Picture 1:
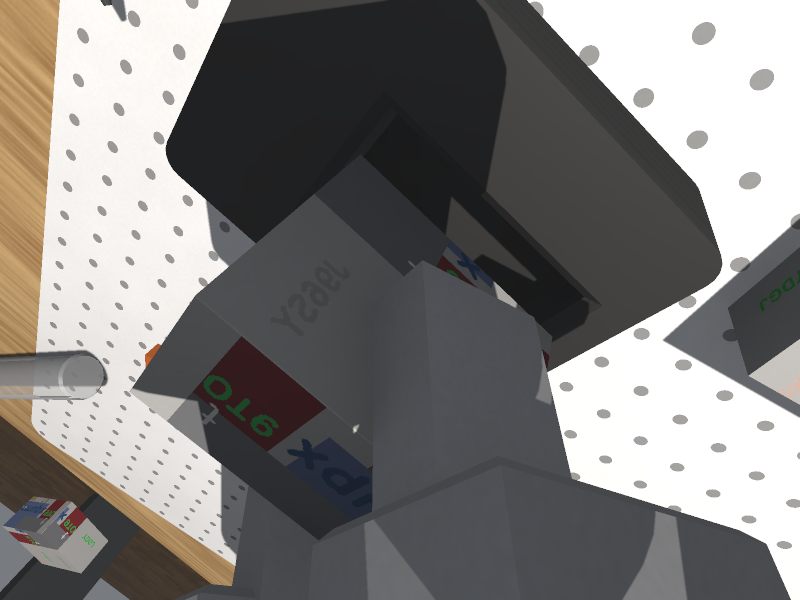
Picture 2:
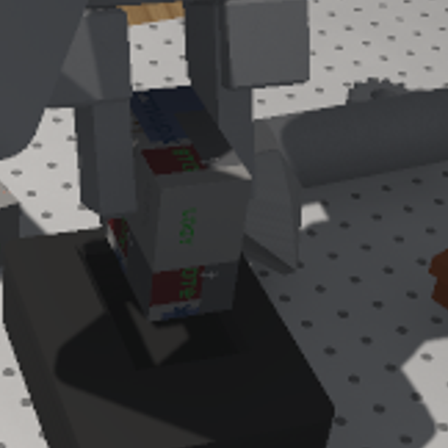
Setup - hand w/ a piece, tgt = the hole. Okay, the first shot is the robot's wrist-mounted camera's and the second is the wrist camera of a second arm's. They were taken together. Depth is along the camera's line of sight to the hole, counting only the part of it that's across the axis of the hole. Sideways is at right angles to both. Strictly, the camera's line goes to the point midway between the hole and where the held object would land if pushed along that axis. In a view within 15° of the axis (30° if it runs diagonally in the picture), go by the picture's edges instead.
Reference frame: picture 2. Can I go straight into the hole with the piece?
Yes. It's lined up and straight, so guide it straight in.
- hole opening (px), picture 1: [436, 256]
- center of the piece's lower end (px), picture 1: [416, 285]
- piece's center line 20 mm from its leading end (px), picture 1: [367, 372]
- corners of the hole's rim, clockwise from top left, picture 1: [386, 110], [583, 303], [475, 369], [304, 214]
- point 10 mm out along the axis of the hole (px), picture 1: [418, 288]
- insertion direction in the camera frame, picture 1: [0.33, -0.54, 0.77]
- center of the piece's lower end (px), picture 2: [163, 264]
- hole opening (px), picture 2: [159, 296]
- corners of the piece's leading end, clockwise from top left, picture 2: [99, 221], [176, 211], [231, 309], [147, 322]
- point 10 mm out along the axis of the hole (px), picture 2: [163, 262]
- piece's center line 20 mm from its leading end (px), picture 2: [170, 192]
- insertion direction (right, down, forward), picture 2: [-0.08, 0.74, 0.67]
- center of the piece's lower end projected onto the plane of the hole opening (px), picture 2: [159, 297]
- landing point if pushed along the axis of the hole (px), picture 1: [435, 253]
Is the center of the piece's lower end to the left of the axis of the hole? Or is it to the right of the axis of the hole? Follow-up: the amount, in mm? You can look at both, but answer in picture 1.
0 mm
